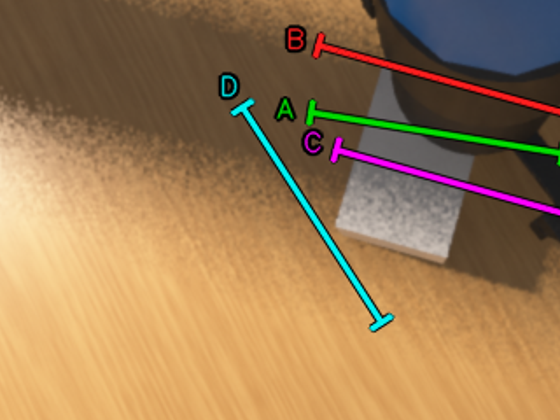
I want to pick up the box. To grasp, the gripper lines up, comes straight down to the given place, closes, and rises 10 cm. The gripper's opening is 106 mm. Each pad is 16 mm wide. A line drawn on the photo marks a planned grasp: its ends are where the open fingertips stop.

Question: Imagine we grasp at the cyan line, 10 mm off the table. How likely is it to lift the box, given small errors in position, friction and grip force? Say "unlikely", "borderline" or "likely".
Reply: unlikely
